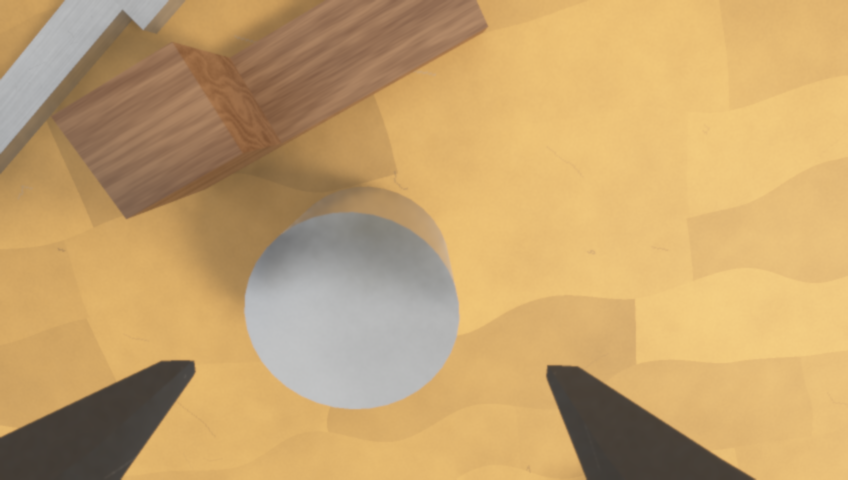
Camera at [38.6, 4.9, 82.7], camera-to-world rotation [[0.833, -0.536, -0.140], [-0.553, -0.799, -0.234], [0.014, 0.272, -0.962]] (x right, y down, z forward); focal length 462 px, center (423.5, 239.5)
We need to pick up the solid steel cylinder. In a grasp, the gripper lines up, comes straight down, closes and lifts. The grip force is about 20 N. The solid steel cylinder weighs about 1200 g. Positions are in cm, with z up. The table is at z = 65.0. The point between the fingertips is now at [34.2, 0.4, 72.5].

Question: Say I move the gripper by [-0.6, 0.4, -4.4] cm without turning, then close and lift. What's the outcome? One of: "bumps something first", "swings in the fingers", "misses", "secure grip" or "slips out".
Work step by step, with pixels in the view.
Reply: Open fingertips: [231, 296] and [489, 300]
Their height above the table: 3.1 cm
Way in: clear.
The fingers overlap it by 1.4 cm from their tips.
Width at the pads: 6.5 cm
Once gripped, the pads press on it head-on.
Weight: about 1200 g
Center of mass: [361, 289], 0.1 cm horizontally from the middle of where it's gripped
The pads can hold that.
Answer: secure grip

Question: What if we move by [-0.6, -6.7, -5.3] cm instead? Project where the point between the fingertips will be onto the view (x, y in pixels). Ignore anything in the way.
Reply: [470, 430]

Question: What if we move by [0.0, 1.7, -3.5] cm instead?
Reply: [350, 267]

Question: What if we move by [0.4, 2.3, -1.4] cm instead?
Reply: [338, 268]

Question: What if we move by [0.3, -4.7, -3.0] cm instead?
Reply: [469, 418]

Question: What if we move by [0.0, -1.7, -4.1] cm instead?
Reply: [412, 341]

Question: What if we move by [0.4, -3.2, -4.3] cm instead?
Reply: [446, 363]

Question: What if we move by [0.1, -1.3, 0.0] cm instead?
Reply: [404, 402]
